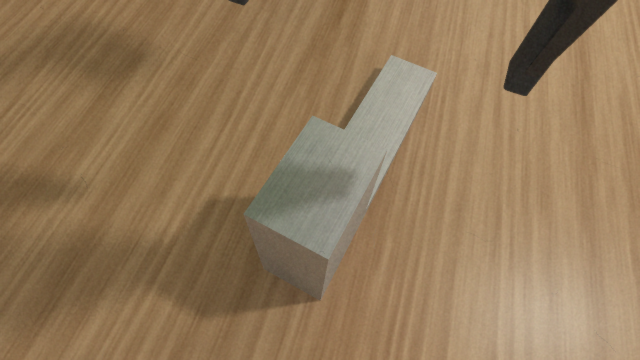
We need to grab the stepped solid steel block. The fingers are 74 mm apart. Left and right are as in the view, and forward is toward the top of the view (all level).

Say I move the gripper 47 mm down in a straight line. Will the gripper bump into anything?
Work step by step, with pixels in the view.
Path of the gripper's tip: (372, 32) to (353, 133)
Height above the table: 122 mm to 75 mm
Nothing is in the way.
Answer: No.
